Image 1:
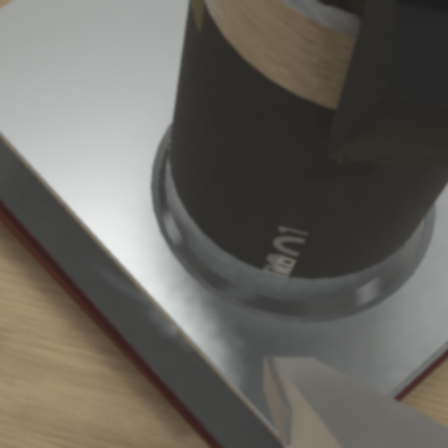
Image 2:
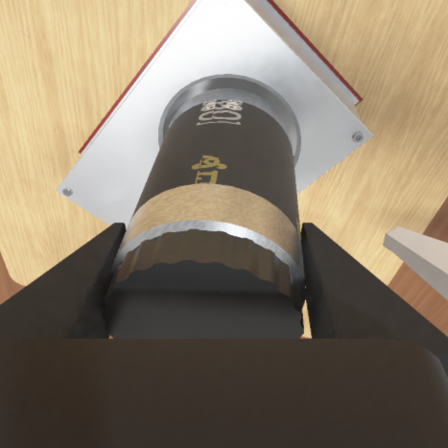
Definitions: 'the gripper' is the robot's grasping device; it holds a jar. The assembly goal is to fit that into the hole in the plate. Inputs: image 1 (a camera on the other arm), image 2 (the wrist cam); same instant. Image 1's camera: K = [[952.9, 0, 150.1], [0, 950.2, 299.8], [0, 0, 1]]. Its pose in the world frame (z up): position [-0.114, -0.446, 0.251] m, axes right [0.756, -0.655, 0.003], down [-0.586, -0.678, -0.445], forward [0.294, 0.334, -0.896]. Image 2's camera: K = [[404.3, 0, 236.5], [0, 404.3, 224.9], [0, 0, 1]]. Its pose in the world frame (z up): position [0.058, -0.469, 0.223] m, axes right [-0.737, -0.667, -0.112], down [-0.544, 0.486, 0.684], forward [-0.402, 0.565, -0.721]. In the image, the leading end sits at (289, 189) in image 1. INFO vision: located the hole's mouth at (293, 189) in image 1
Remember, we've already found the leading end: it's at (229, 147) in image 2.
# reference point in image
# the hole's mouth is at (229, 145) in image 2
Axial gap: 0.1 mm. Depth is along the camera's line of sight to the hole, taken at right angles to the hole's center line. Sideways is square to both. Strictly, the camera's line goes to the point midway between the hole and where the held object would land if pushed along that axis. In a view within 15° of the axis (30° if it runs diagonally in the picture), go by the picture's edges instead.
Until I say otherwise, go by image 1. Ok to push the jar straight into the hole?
Yes. It's lined up and straight, so guide it straight in.
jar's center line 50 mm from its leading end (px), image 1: (336, 67)
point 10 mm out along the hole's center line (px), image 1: (301, 169)
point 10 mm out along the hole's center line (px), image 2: (227, 155)
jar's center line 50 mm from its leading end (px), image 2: (220, 207)
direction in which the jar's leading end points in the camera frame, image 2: [0.06, -0.64, 0.76]
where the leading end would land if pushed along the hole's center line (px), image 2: (229, 147)
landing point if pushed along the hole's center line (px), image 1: (289, 189)
